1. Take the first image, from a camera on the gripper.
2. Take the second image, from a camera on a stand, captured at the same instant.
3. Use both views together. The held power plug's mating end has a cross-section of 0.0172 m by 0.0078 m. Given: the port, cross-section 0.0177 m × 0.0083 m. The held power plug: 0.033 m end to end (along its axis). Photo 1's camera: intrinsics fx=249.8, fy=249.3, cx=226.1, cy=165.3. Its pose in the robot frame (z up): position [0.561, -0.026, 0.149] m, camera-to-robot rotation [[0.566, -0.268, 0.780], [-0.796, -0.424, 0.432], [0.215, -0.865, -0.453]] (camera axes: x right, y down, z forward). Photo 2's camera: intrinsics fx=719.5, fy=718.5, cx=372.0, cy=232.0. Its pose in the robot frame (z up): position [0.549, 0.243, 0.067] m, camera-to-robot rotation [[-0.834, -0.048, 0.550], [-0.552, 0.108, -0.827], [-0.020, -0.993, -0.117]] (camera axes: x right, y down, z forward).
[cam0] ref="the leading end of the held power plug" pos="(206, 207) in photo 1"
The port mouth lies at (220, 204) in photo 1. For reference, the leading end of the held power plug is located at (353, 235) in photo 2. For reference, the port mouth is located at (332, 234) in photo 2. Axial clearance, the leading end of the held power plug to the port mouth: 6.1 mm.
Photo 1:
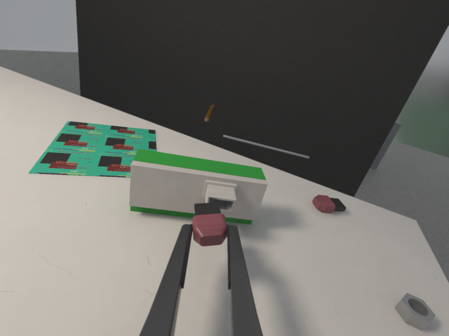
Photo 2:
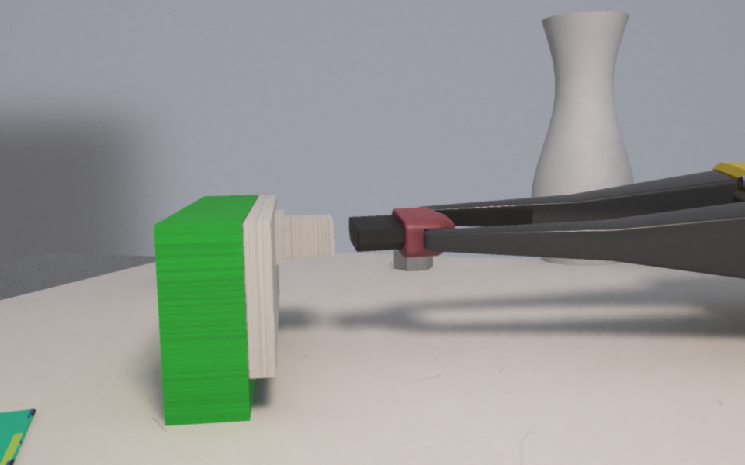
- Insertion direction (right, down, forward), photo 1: [-0.08, -0.48, 0.87]
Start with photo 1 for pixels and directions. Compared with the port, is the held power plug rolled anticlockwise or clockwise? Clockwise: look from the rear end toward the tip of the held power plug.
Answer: Anticlockwise
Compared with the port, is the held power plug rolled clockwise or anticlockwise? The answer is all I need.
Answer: Anticlockwise
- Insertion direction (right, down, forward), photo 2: [-0.99, 0.03, -0.12]
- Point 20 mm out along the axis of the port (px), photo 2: (390, 232)
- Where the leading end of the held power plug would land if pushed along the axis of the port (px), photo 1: (206, 201)
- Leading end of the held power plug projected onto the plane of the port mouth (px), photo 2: (334, 235)
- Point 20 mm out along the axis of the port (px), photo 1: (222, 222)
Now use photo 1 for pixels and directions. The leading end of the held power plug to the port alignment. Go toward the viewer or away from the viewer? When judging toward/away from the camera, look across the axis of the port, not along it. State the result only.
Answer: Away
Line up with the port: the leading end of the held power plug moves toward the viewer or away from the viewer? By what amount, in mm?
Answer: 3.4 mm away
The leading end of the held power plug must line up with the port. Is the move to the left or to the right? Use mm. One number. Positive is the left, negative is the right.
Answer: -10.5
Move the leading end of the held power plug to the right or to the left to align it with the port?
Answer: Right
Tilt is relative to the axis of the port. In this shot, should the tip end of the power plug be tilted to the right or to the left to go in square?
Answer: It should be tilted to the right.
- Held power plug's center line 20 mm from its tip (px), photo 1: (209, 226)
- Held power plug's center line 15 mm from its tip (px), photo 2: (397, 232)
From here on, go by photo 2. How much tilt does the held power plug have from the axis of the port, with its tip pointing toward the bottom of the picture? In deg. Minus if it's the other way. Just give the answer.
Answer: 1.2
